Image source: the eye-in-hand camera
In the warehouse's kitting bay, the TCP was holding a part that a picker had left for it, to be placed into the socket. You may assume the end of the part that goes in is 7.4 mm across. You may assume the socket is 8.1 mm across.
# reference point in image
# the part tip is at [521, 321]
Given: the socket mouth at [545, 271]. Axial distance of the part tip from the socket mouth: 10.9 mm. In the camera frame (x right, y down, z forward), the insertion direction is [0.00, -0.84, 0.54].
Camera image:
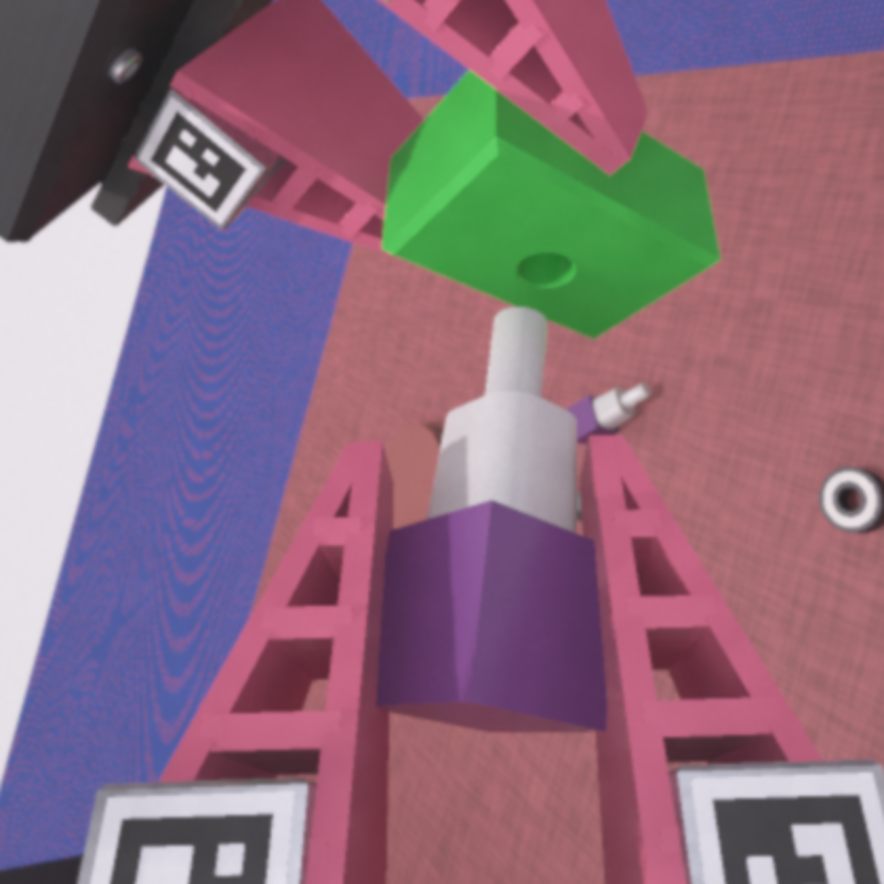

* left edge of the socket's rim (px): [518, 271]
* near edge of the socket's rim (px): [545, 254]
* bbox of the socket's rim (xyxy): [518, 254, 573, 286]
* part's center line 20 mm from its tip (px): [507, 456]
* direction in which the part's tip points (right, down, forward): [0.10, -0.85, 0.52]
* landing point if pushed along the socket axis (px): [520, 258]
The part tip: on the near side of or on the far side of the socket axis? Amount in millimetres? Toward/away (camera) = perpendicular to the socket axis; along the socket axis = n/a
3 mm to the near side
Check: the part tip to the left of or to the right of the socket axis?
left
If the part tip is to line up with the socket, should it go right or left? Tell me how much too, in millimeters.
4 mm right
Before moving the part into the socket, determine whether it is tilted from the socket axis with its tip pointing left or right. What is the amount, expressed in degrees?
6 degrees right
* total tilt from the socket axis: 6 degrees
